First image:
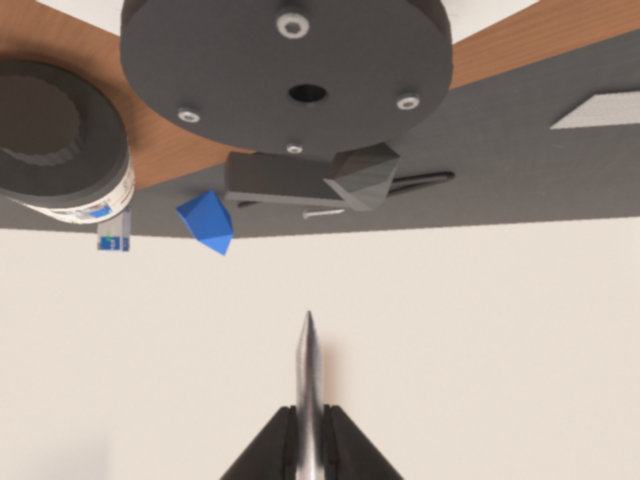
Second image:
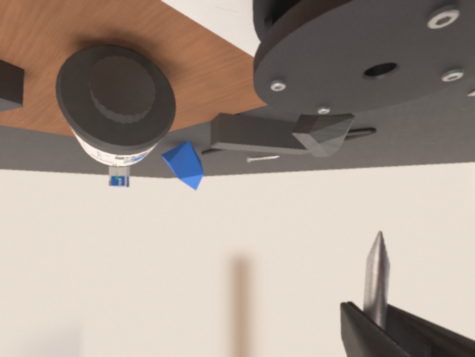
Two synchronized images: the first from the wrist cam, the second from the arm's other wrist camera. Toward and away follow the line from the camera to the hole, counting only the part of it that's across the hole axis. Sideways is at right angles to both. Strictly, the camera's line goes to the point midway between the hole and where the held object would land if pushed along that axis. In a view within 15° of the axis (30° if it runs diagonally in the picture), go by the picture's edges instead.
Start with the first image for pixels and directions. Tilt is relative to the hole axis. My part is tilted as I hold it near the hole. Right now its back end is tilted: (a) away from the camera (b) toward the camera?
a
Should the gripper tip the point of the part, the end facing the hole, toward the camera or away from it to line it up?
Away from it
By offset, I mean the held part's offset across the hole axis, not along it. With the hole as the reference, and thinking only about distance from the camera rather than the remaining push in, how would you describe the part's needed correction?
Closer to the camera
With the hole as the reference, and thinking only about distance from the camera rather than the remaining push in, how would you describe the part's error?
Further from the camera than the target
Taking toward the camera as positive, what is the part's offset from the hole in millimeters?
-2.8 mm
